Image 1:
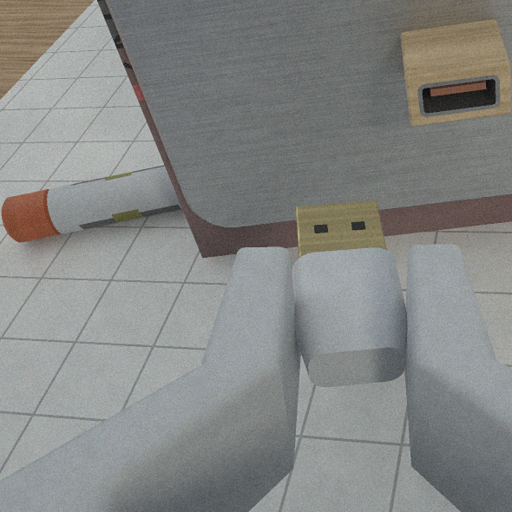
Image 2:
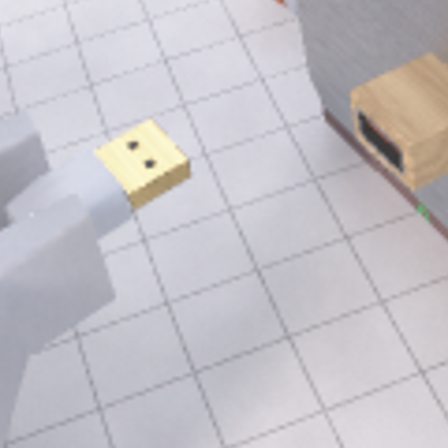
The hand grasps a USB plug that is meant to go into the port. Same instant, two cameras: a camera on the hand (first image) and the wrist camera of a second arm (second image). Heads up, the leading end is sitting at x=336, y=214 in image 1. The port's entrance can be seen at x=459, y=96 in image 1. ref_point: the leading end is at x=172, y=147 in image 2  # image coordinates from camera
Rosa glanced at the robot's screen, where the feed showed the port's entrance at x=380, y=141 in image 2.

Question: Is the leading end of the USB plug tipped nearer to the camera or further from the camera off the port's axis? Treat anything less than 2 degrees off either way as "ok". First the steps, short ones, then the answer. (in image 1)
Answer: If it were straight, the USB plug would be seen about 40° from end-on
It's seen about 40° from end-on
Its rear end leans 40 - 40 = 0°
Answer: ok

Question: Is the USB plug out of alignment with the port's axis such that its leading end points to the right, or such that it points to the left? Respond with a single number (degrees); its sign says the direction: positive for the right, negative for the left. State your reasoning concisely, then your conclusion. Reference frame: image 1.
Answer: Leading end at x=336, y=214
20 mm back along its center line: x=349, y=312
If it were straight, that would be at x=335, y=314
The difference has a component of 14.9 px to the right
At about 7.72 px/mm, that's 14.9 / 7.72 = 1.9 mm
Its rear end leans asin(1.9 / 20) = 5° that way, so its leading end points to the left
Answer: -5

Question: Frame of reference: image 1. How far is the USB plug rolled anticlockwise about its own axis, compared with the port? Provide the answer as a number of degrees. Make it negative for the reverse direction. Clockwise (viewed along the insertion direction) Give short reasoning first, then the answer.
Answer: Across its leading end, its midline runs from x=296, y=217 to x=376, y=211
Matched to the port, that would run from x=297, y=221 to x=376, y=206
So it's rolled about 8° clockwise
Answer: -8

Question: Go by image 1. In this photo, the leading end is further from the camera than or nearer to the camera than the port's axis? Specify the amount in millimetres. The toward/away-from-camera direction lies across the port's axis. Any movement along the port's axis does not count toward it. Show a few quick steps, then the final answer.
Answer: Image 1: leading end at x=336, y=214, port at x=459, y=96
Image 2: leading end at x=172, y=147, port at x=380, y=141
Let g be the gap along the axis, d the offset away from image 1's camera, and s the offset to the right in image 1
s ≈ -21.1 mm
In image 1 it looks 12.7 mm out along the axis: 0.53 g + 0.84 d + 0.13 s = 12.7
In image 2 it looks 31.5 mm out along the axis: 0.94 g + 0.25 d - 0.24 s = 31.5
Solving: g = 27.9 mm, d = 0.8 mm
Answer: 0.8 mm further
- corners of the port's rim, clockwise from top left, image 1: x=421, y=88, x=495, y=78, x=495, y=104, x=424, y=113
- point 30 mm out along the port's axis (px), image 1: x=481, y=206
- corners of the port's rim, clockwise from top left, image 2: x=358, y=109, x=400, y=149, x=403, y=173, x=361, y=133
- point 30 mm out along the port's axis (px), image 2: x=219, y=224
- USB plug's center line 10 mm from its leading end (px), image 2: x=121, y=176
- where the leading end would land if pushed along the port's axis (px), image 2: x=315, y=77
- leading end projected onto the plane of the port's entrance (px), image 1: x=338, y=111

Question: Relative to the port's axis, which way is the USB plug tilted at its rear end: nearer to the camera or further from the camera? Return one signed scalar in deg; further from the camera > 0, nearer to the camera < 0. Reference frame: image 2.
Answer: -4

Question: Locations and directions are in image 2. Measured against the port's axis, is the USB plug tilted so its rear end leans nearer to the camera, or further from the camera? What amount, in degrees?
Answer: 4 degrees nearer
